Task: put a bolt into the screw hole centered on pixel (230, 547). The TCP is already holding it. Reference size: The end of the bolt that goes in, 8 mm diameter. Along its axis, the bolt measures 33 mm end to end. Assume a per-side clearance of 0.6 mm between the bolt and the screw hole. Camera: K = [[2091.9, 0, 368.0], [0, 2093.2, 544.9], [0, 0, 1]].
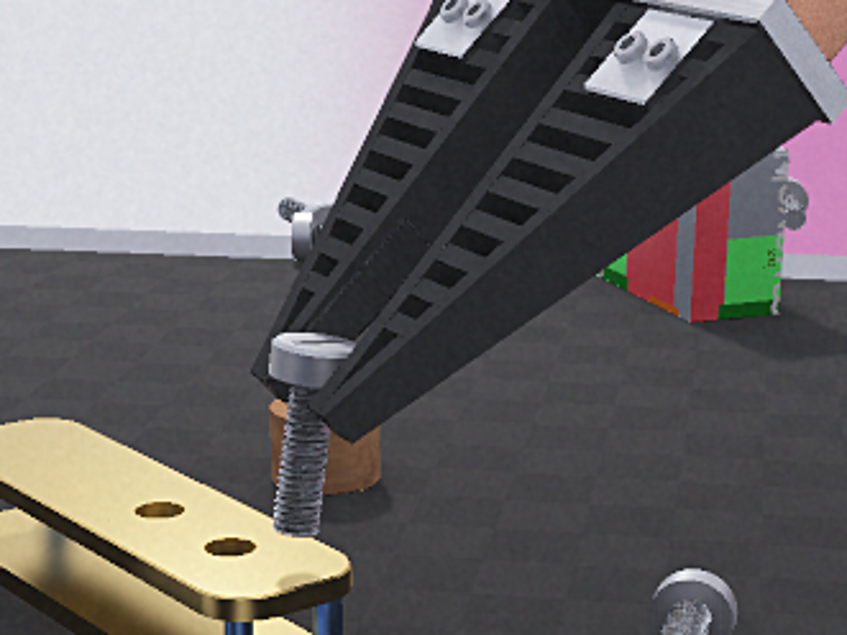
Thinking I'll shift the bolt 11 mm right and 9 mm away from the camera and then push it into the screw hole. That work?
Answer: No. That move goes the wrong way. Tilt the bolt's back end 8 degrees left and 3 degrees toward the camera, pivoting on its bottom. Shift the bolt 11 mm left and 9 mm away from the camera. Then slide it straight in.
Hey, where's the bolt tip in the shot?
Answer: x=295, y=531
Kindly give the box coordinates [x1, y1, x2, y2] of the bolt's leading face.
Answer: [272, 524, 317, 538]
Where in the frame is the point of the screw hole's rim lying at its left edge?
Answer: x=203, y=547
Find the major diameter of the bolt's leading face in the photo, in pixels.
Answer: 45
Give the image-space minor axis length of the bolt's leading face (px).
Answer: 13
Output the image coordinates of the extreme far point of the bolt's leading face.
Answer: x=294, y=524
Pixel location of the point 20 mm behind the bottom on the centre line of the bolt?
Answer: x=309, y=416
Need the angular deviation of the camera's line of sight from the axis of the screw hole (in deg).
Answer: 69
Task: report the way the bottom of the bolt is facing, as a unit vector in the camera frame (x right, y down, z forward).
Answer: [-0.13, 0.95, 0.30]
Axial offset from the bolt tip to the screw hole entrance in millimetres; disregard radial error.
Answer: 6 mm
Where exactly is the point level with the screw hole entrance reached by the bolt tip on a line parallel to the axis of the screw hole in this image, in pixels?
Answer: x=295, y=563
